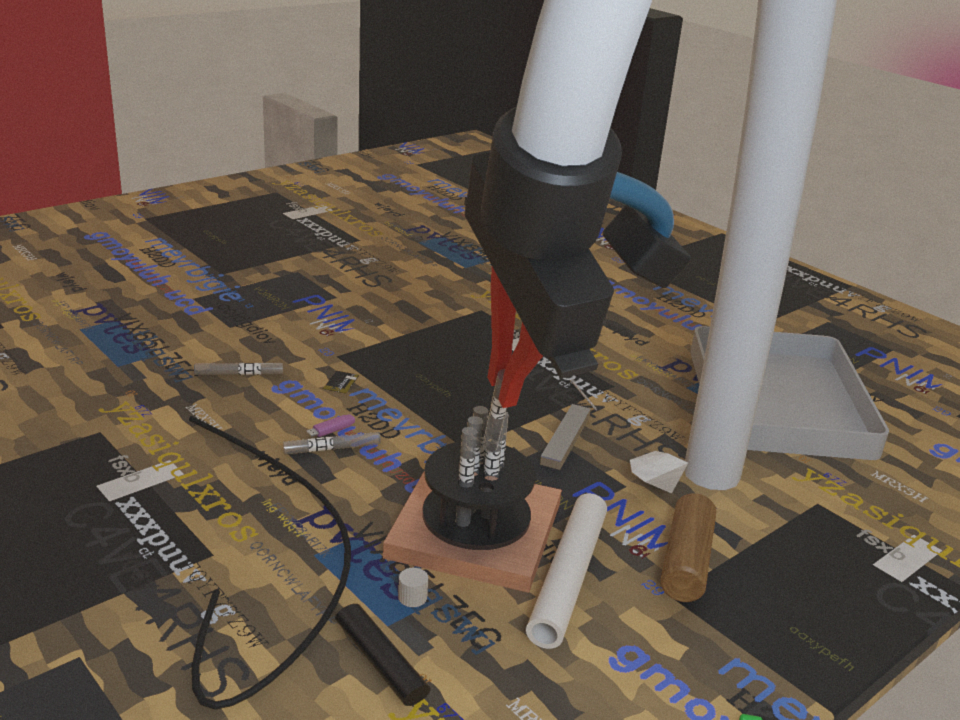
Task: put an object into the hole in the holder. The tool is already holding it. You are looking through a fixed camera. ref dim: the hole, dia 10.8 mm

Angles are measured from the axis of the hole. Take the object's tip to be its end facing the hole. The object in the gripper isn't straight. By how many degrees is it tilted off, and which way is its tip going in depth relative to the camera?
21°, tip away from the camera

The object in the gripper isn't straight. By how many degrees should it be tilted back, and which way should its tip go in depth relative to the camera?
21°, tip toward the camera

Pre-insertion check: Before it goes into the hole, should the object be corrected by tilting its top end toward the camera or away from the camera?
Its top end should be tilted 21° away from the camera.

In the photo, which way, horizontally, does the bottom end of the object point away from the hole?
Left
